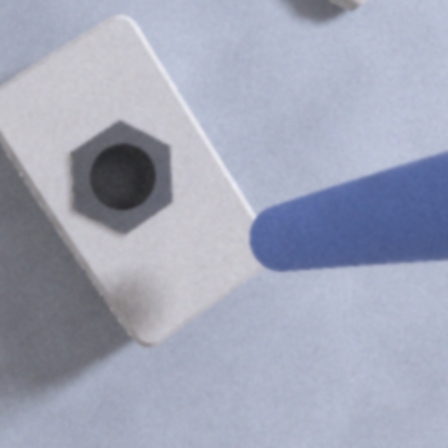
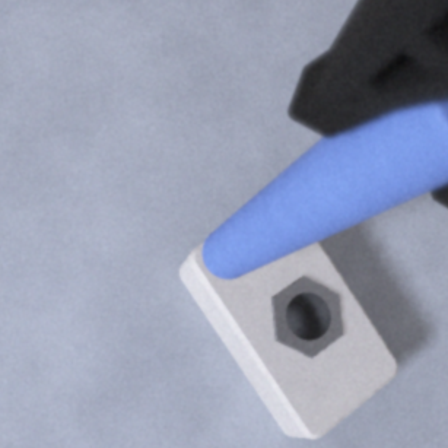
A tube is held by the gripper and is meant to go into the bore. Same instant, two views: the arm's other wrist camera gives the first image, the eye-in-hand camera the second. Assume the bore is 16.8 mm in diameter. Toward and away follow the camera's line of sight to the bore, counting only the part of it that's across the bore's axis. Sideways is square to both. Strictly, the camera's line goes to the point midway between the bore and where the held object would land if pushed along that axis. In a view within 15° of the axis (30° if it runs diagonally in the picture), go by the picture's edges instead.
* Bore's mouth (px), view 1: (123, 176)
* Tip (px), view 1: (281, 238)
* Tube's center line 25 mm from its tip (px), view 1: (321, 230)
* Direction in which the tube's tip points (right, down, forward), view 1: [-0.42, -0.10, 0.90]
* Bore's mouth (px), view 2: (308, 316)
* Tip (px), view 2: (227, 253)
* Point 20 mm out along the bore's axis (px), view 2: (331, 307)
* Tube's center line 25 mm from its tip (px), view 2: (250, 239)
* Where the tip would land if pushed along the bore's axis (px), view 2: (210, 270)
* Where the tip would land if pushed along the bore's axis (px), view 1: (253, 236)
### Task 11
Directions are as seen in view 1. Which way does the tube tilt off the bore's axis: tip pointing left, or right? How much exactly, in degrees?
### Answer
Left, 0.7°
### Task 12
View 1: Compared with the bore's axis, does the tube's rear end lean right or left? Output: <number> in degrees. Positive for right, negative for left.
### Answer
0.7
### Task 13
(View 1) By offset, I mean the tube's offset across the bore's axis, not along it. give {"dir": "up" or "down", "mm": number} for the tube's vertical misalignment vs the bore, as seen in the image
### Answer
{"dir": "down", "mm": 16}
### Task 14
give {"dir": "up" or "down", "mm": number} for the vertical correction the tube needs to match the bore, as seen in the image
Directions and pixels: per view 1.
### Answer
{"dir": "up", "mm": 16}
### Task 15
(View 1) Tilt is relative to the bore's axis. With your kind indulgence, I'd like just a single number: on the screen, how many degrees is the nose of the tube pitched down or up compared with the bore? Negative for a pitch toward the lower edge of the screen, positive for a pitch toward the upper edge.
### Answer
-5.3°
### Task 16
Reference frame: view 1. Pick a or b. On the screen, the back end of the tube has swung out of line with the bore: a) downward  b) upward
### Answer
b
